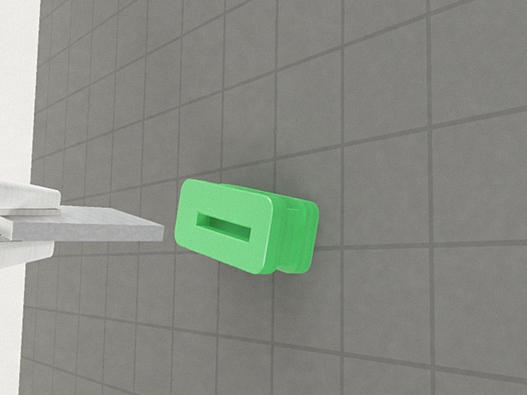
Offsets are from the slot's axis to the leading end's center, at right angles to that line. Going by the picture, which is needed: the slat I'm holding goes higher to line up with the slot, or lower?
higher

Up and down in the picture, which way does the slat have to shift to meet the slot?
Up

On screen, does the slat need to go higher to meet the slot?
Yes

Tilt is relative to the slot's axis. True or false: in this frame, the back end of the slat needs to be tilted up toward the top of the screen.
True

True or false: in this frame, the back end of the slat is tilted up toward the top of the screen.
False

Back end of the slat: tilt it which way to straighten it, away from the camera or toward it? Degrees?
Away from the camera, 2°
